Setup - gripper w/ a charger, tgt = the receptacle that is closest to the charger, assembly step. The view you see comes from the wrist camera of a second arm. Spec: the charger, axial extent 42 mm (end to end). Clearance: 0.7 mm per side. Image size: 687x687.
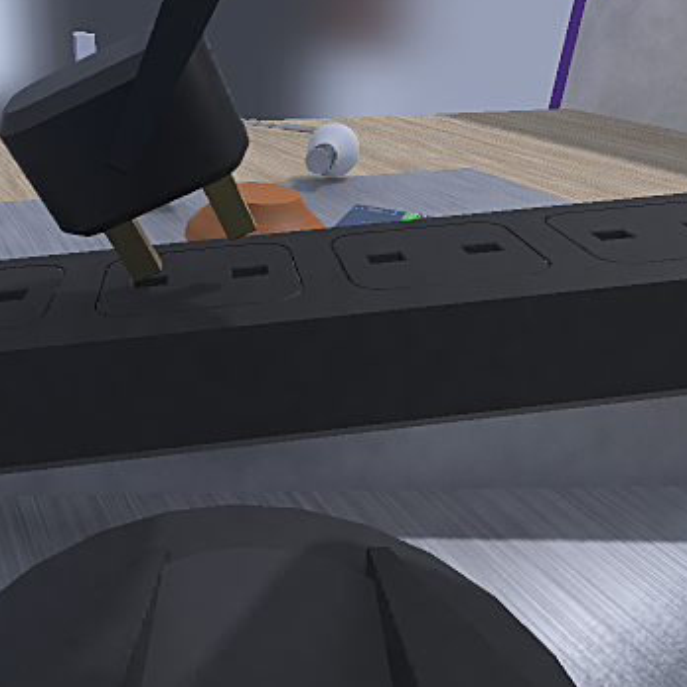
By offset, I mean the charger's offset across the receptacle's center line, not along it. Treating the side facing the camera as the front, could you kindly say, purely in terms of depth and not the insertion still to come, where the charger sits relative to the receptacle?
In front of it
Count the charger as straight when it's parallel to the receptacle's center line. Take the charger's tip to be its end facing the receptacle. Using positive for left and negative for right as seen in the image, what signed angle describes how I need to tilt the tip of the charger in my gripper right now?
20°
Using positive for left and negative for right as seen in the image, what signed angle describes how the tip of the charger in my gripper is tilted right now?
-20°
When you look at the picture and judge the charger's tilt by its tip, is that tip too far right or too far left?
The tip is too far right.
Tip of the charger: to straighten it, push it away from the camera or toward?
Toward
